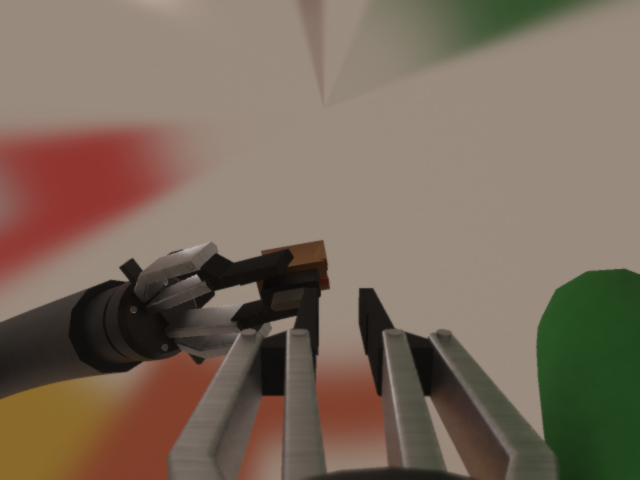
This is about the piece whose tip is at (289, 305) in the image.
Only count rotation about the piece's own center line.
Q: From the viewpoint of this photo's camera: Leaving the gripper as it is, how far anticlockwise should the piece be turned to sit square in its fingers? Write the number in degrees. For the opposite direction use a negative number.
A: 19
